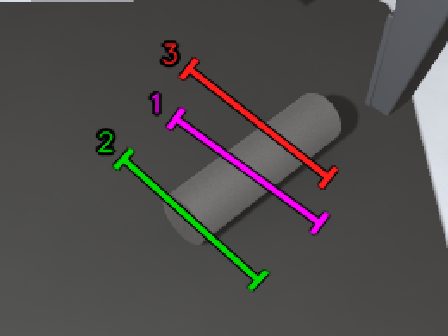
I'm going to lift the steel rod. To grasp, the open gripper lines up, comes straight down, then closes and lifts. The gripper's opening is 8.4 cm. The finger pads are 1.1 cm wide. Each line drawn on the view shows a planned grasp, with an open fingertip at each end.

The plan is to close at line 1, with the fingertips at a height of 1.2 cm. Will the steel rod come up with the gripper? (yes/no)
yes
